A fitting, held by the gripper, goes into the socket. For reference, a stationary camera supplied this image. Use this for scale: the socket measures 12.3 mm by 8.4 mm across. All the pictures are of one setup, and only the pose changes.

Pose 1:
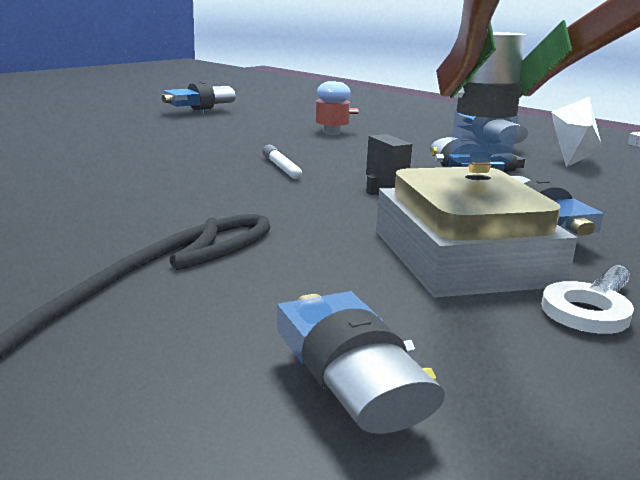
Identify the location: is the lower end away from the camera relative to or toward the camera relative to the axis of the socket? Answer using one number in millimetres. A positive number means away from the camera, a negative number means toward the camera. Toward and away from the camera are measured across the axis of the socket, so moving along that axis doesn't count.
0
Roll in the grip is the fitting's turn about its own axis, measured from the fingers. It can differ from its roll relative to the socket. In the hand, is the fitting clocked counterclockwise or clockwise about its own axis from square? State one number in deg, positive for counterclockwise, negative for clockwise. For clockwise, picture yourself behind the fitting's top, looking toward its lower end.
0.0
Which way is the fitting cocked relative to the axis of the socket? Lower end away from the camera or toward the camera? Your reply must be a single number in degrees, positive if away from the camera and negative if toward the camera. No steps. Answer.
0.0
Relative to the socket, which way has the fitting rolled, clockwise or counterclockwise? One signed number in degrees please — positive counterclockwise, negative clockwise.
0.0
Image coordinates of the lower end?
[478, 171]
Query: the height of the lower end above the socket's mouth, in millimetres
3 mm

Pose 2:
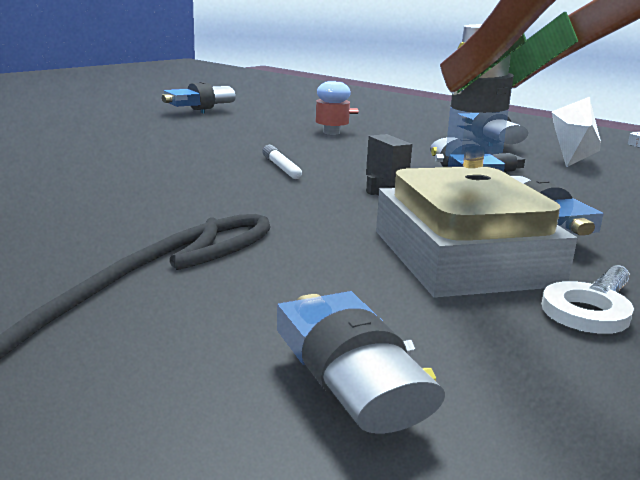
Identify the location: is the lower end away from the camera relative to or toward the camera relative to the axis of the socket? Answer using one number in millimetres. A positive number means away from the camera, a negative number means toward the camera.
-4
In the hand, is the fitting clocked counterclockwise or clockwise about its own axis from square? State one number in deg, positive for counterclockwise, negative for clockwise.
0.0
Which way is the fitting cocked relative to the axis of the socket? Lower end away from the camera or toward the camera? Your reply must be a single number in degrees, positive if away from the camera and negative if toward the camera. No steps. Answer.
1.7
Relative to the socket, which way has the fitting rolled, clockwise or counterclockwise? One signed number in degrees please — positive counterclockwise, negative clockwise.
18.9
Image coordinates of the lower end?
[472, 166]
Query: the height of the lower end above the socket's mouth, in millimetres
7 mm

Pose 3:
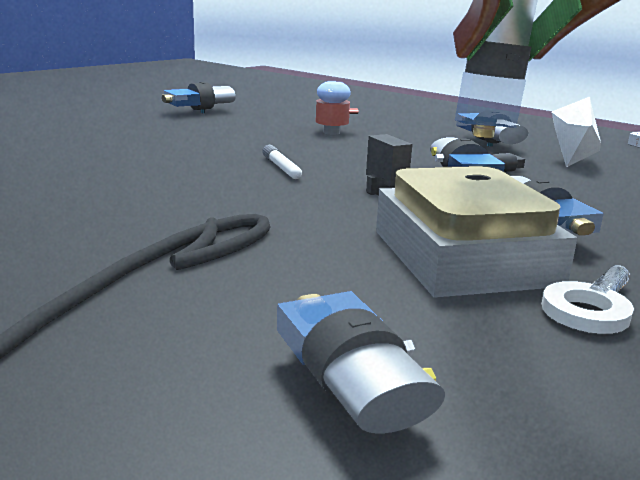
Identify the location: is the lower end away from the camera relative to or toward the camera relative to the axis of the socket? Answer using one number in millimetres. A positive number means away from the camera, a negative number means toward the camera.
3
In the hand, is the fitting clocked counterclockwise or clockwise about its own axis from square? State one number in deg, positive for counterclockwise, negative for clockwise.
3.4
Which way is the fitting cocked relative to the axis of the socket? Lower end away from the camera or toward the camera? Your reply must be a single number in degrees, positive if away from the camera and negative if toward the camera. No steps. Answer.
-4.9
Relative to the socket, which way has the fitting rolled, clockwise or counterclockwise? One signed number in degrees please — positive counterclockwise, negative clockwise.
1.9
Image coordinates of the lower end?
[483, 136]
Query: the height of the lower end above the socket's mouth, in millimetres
21 mm

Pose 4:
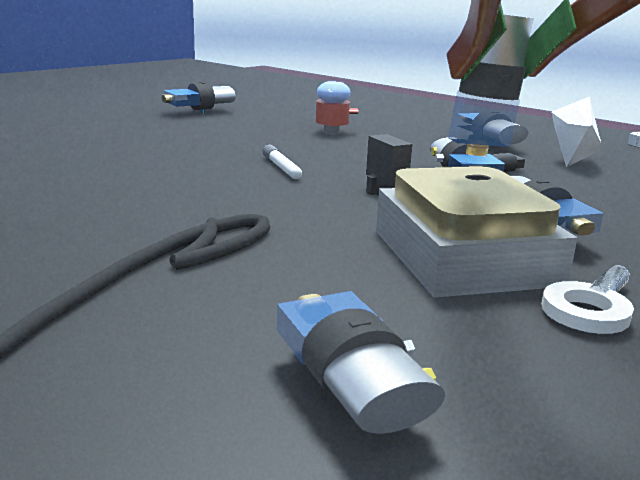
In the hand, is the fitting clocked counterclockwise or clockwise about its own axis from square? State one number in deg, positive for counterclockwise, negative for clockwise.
0.0
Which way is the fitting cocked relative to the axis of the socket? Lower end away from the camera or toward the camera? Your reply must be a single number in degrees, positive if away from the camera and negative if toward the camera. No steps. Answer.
-2.1
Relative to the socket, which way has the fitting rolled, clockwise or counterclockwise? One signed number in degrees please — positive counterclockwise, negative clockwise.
0.0
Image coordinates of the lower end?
[476, 154]
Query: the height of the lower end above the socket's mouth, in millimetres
12 mm

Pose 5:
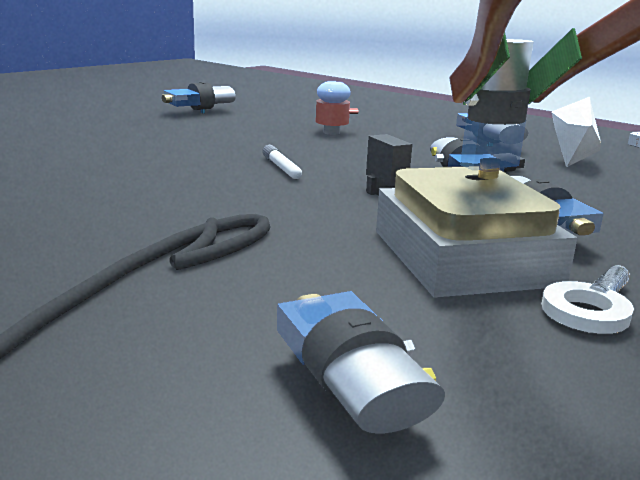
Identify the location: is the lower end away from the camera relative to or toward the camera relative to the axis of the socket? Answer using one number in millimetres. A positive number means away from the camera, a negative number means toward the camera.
2
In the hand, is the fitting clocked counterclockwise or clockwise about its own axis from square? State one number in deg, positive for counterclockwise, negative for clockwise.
11.8
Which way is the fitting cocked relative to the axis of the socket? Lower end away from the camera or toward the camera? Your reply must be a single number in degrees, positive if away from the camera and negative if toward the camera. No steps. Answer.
0.0
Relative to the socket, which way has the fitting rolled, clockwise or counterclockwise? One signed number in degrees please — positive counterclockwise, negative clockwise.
11.4
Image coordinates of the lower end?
[488, 177]
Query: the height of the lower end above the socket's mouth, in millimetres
0 mm

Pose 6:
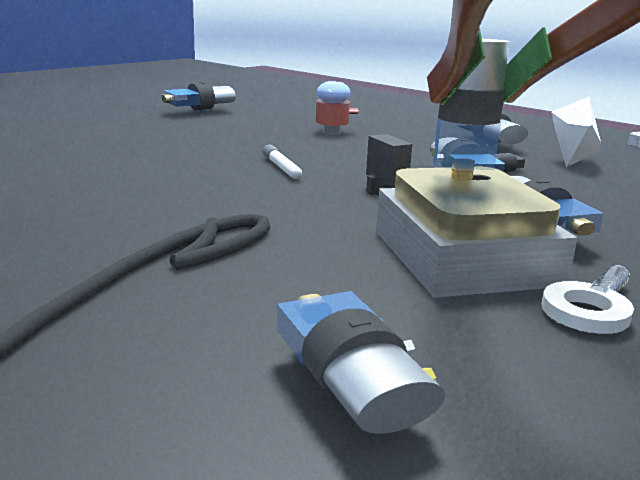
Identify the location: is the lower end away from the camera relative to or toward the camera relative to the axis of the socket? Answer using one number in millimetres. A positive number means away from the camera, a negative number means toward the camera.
-5
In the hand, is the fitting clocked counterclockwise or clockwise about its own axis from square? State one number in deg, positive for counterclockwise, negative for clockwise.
-14.4
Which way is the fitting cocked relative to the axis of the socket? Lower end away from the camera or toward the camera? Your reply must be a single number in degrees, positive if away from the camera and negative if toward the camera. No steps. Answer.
0.0
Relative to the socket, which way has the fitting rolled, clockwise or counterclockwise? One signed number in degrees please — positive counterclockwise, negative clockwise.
-14.4
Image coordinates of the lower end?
[461, 177]
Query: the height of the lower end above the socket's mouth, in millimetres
0 mm

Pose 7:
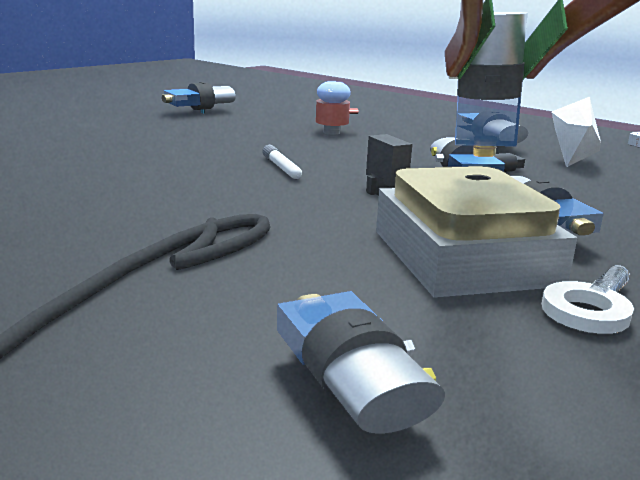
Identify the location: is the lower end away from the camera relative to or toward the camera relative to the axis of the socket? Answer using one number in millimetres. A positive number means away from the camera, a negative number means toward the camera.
-2
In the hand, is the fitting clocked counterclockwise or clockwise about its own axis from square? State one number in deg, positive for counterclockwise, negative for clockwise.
-15.9
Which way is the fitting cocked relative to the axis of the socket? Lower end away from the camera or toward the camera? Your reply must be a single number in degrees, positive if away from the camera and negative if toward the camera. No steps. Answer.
1.7
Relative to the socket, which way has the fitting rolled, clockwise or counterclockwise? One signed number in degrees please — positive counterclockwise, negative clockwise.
-23.0
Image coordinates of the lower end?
[484, 155]
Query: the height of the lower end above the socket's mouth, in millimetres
12 mm

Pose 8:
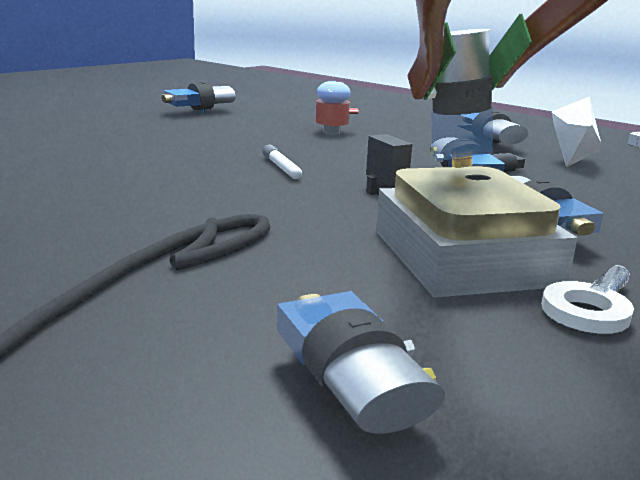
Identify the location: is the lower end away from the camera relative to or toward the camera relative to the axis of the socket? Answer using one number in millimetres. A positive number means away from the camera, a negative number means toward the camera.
9
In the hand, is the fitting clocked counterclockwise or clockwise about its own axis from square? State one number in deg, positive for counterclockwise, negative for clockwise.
0.0
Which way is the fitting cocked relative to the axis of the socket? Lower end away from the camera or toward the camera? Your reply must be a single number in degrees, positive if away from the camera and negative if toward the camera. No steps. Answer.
2.6
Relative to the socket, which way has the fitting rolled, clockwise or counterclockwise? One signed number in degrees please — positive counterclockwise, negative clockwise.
-0.1
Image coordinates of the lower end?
[462, 165]
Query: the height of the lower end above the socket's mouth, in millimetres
3 mm
